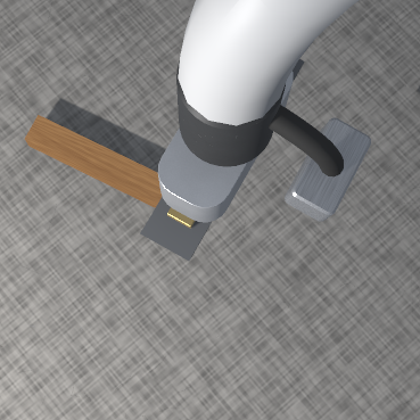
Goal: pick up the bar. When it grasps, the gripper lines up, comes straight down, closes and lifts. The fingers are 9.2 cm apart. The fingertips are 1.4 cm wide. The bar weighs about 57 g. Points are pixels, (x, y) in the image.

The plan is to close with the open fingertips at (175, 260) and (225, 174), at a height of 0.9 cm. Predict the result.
The fingers miss it, and close on air.
